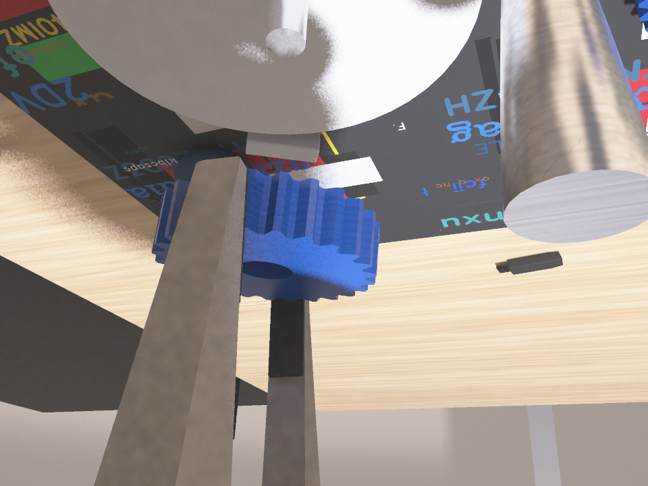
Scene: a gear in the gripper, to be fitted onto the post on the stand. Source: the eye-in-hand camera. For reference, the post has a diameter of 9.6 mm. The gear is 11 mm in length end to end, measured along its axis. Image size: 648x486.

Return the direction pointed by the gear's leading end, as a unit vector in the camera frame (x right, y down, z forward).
[0.09, -0.93, 0.36]
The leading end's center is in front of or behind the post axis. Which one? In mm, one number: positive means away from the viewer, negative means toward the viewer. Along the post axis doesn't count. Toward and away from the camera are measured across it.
3.6
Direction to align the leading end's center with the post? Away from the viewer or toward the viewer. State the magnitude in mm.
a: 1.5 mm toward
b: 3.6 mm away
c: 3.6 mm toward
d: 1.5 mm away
c
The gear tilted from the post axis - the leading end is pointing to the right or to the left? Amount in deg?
2 degrees right
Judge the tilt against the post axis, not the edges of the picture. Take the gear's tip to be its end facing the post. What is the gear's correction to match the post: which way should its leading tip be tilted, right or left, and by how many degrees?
Left, 2 degrees
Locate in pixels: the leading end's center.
(271,219)
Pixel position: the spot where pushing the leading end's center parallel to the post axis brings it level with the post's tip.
(286,57)
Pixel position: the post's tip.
(285,46)
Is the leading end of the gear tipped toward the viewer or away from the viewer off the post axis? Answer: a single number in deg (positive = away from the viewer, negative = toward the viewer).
-5
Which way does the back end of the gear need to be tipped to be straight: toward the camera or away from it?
The back end needs to be tipped toward the camera.
